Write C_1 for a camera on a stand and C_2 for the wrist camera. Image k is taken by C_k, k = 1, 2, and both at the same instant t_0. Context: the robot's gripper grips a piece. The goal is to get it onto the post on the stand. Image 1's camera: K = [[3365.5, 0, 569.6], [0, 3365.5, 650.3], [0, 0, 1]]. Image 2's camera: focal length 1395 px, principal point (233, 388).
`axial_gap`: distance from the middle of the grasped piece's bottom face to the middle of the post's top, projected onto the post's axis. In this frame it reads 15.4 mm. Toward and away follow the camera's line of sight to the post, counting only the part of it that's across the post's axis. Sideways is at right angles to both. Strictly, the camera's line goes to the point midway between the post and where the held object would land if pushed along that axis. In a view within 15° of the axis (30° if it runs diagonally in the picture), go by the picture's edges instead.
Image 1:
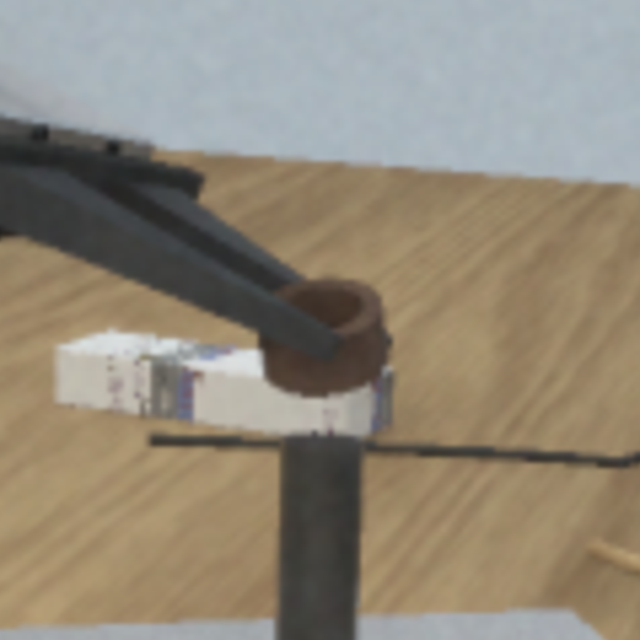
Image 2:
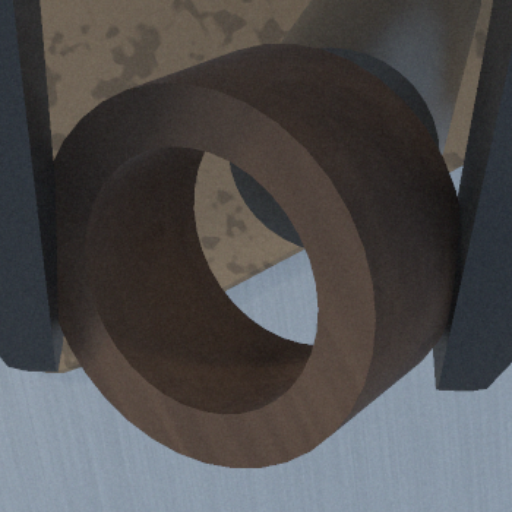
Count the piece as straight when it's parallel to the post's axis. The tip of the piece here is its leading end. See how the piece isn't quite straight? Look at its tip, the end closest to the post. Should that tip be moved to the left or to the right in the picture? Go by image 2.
Left
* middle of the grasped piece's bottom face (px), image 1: (326, 364)
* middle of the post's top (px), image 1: (323, 440)
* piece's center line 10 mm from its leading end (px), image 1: (320, 321)
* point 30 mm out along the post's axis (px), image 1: (328, 291)
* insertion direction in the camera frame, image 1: [-0.05, 0.96, 0.28]
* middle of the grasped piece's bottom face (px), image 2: (298, 226)
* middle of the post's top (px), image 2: (332, 154)
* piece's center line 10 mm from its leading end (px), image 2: (218, 272)
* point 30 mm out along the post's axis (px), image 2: (256, 313)
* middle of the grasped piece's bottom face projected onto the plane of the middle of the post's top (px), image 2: (332, 155)
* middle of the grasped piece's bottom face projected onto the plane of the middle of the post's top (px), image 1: (323, 440)
